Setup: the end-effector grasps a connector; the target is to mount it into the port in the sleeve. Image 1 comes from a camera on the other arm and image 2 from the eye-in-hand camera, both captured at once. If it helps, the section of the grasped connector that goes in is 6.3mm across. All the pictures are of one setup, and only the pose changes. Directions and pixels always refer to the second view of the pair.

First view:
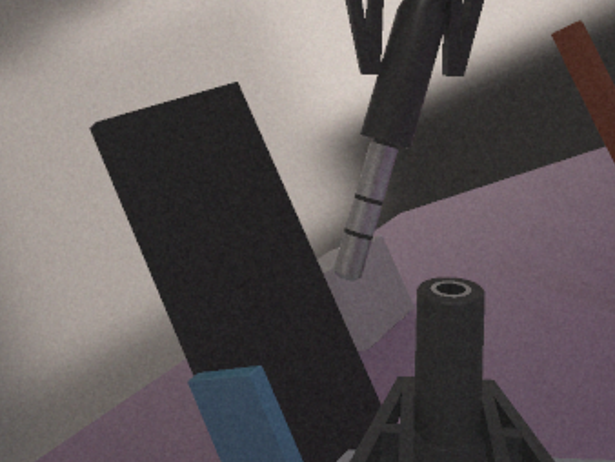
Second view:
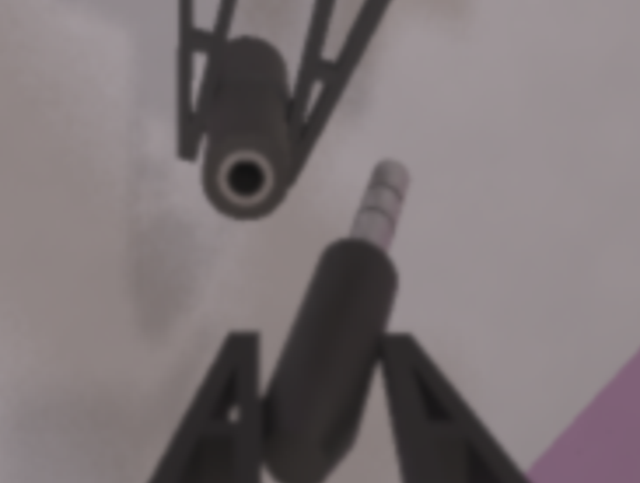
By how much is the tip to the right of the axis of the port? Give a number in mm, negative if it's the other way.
24
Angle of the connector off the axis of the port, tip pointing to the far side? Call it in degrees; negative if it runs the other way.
-4
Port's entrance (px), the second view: x=245, y=178
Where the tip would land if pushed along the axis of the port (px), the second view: x=388, y=163

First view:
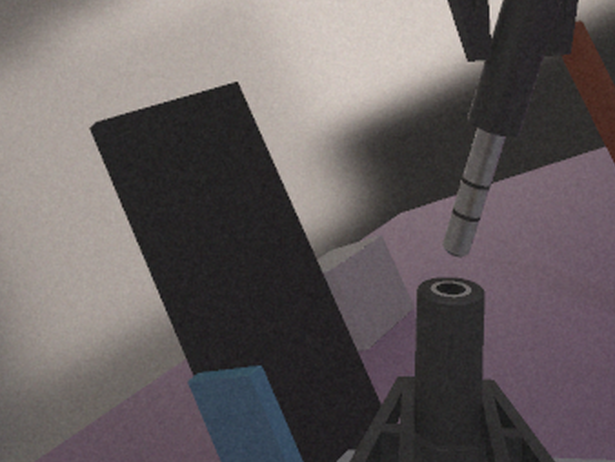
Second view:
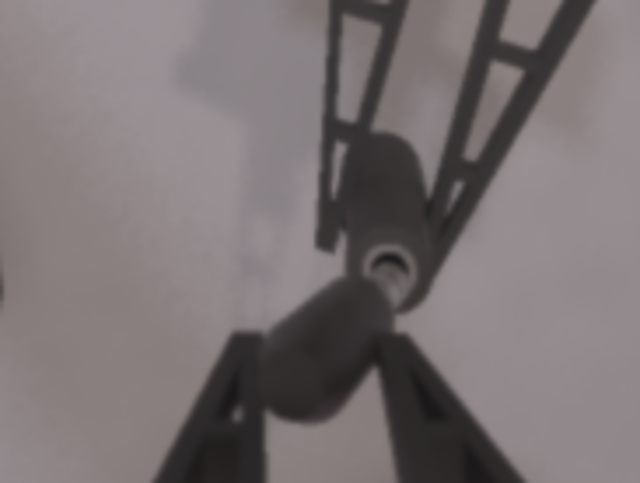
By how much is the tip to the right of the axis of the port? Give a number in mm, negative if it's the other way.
0
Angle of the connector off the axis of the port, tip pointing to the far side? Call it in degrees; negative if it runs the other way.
12
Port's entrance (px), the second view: x=389, y=271
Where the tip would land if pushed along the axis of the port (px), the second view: x=388, y=263
